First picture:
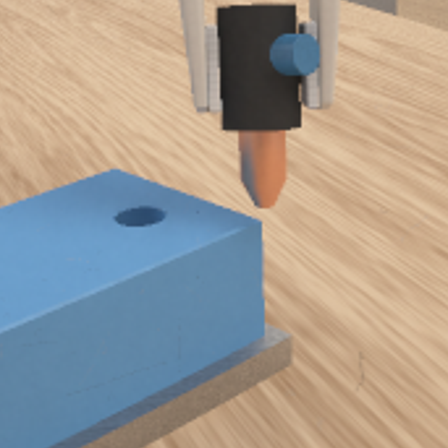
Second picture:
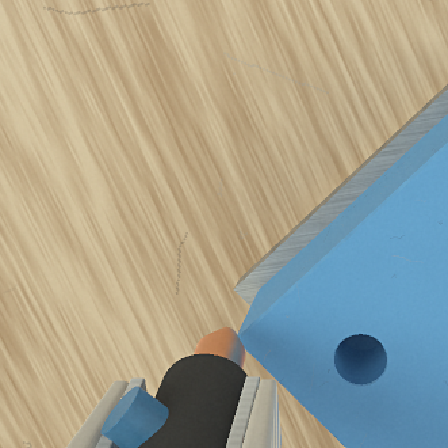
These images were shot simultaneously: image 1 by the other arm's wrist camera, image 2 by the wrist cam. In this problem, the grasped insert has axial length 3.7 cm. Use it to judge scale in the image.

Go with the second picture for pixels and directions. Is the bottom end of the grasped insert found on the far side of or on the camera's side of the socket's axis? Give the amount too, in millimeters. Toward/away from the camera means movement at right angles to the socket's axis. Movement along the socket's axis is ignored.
0.0 mm
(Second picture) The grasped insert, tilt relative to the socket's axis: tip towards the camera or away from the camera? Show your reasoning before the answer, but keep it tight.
If it were straight, the grasped insert would be seen about 27° from end-on
It's seen about 38° from end-on
Its tail end leans 38 - 27 = 11° away from the camera, so its tip points towards the camera
Answer: Towards
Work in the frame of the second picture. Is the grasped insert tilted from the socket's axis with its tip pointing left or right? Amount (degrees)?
3° left
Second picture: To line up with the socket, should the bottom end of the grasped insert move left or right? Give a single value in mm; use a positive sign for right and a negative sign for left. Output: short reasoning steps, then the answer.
Tip at (226, 335), socket at (360, 360)
Gap along the axis ≈ 3.7 mm
Pushed straight in, it lands at (231, 326)
Its miss has a component of 133.5 px left
Scale that way ≈ 5.35 px/mm
Offset = 133.5 / 5.35 = 25.0 mm
Answer: +25.0
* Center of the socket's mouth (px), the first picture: (140, 216)
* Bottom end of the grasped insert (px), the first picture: (264, 206)
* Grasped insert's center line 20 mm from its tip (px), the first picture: (260, 99)
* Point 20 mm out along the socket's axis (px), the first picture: (132, 118)
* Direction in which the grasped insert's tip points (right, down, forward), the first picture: [0.06, 0.98, 0.21]
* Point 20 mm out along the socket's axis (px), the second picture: (357, 418)
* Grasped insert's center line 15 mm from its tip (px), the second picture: (207, 392)
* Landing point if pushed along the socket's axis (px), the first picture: (265, 224)
